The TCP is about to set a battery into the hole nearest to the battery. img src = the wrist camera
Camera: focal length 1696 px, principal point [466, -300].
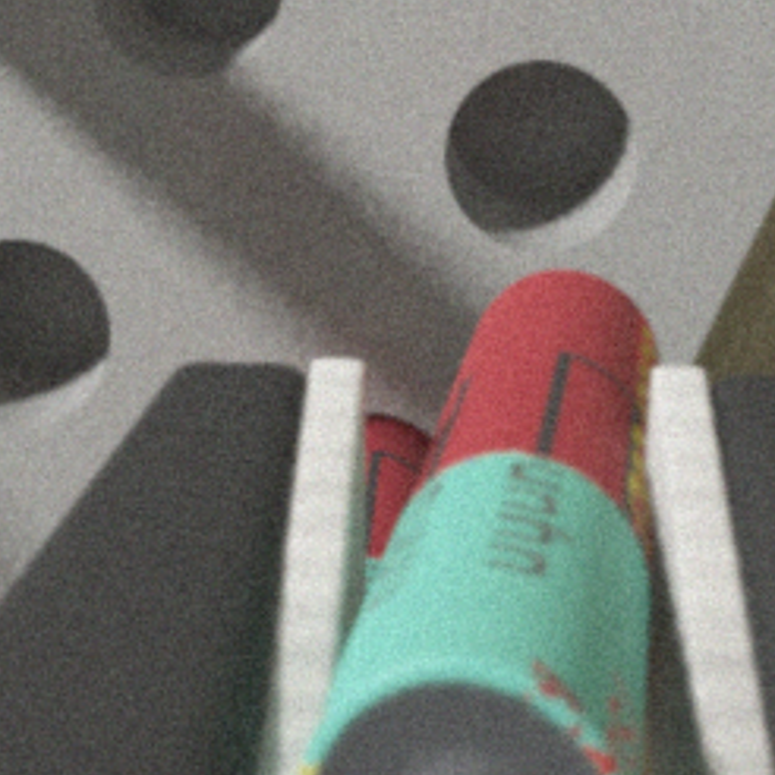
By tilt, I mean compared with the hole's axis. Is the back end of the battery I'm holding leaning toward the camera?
Yes.
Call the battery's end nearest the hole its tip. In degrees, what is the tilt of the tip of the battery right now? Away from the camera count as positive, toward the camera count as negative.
+5°
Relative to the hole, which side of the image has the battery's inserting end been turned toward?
Right
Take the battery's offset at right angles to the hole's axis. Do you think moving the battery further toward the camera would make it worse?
No
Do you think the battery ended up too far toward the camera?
No
